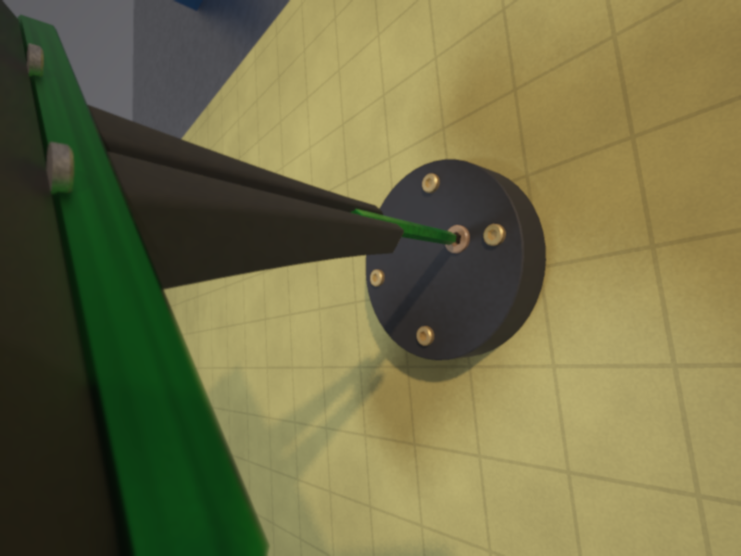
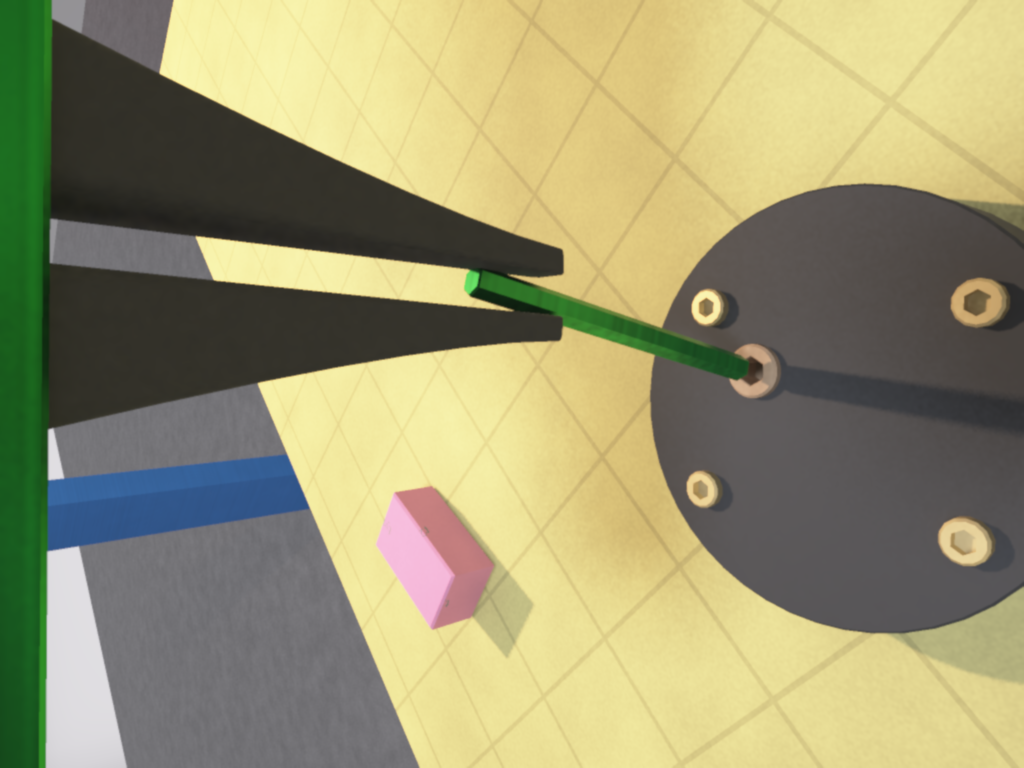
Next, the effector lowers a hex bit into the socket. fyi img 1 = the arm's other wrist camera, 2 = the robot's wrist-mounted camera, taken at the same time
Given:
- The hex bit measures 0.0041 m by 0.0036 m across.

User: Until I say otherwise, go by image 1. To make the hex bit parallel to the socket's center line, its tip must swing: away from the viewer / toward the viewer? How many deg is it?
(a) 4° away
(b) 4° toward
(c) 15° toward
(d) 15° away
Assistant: c
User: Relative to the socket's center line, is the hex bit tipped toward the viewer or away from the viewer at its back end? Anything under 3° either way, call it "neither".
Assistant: toward
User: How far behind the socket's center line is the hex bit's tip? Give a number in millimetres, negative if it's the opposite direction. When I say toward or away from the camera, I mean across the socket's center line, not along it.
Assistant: -0.5
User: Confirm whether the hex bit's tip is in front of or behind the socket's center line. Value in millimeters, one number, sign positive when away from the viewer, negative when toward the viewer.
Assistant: -0.5
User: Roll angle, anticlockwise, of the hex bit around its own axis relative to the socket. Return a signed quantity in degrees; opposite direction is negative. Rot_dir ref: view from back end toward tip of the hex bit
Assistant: 2
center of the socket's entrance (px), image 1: (455, 239)
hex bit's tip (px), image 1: (450, 238)
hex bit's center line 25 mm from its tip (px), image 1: (412, 230)
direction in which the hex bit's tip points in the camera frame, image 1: [0.56, 0.00, 0.83]
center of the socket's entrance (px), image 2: (750, 371)
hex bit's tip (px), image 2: (739, 368)
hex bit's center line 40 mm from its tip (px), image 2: (537, 301)
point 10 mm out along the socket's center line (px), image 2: (714, 373)
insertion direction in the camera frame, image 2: [0.75, -0.04, 0.66]
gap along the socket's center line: 2.9 mm
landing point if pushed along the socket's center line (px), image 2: (749, 367)
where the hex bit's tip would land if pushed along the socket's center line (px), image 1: (456, 239)
